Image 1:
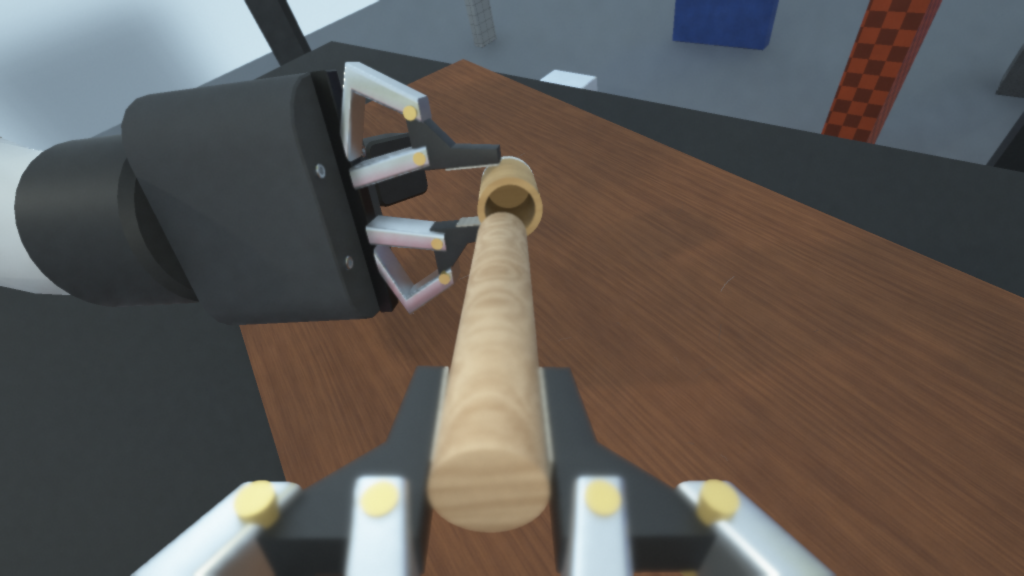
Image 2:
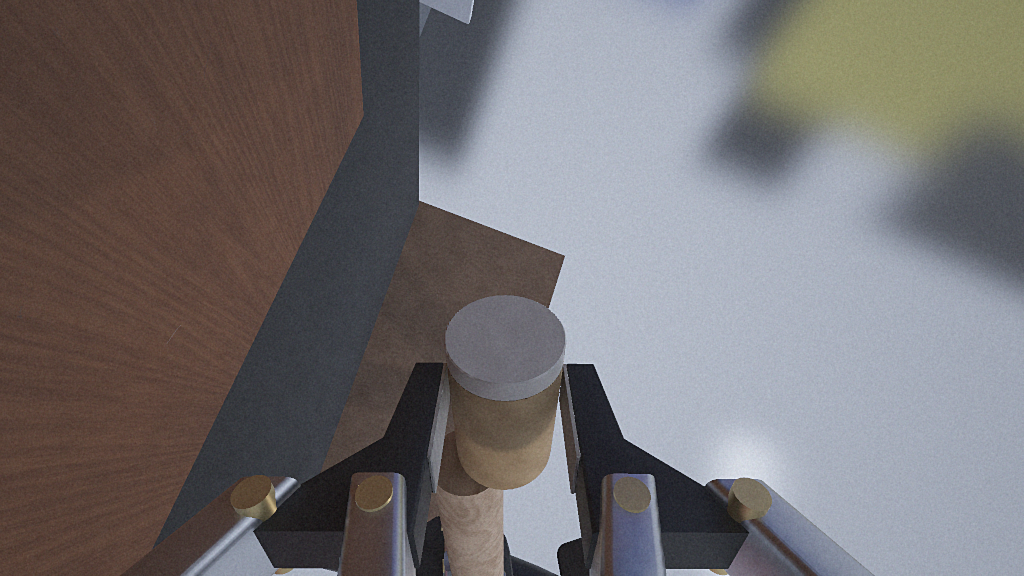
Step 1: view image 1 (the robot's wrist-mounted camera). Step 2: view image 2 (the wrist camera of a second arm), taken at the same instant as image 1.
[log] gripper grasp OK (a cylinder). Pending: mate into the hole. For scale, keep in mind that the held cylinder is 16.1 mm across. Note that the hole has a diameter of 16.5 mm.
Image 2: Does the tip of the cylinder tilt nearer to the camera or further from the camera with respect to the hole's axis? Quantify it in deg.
further, 2°
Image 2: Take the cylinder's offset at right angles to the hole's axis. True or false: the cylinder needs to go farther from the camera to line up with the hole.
True
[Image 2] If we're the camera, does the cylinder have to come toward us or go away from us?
away from us
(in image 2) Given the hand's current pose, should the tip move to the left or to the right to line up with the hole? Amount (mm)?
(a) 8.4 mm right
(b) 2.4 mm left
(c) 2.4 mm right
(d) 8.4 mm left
a
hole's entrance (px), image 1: (510, 210)
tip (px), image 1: (502, 235)
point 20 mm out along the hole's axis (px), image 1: (511, 231)
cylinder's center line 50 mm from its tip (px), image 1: (498, 312)
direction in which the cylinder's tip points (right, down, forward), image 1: [0.00, -0.45, 0.89]
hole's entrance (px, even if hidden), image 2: (504, 443)
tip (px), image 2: (466, 459)
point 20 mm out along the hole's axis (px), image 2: (503, 484)
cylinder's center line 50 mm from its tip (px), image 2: (475, 550)
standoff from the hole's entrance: 0.8 mm
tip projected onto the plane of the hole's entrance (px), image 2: (466, 457)
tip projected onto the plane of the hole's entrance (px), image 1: (502, 235)
